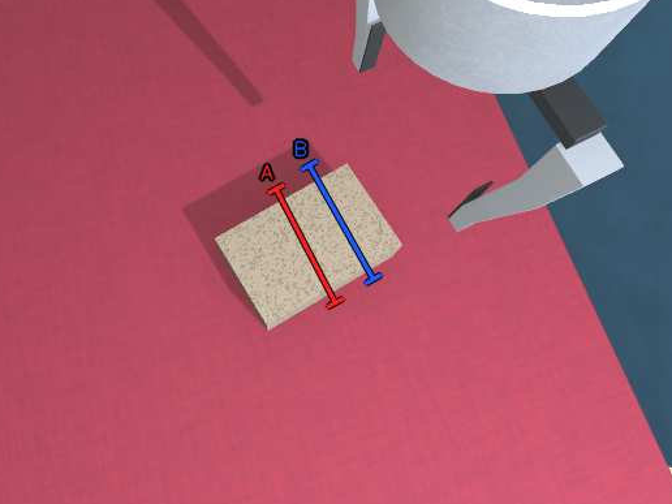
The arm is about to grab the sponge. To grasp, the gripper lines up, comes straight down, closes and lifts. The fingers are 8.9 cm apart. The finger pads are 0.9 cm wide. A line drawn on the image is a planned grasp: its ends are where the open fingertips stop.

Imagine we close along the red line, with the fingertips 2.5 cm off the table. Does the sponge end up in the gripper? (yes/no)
yes
